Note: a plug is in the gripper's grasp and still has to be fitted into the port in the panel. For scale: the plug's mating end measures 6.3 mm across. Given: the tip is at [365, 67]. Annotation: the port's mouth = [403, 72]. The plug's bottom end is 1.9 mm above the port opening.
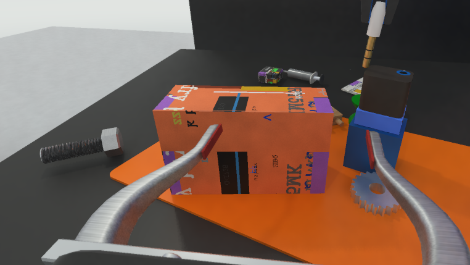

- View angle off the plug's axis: 68 deg
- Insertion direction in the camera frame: [-0.04, 0.89, 0.45]
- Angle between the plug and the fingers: 17 deg
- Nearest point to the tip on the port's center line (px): [403, 70]
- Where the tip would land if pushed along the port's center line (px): [365, 68]
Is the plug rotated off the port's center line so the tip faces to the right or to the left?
Left
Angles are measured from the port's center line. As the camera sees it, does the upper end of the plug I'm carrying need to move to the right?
No
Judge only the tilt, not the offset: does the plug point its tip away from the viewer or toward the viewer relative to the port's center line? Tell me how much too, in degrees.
4 deg away
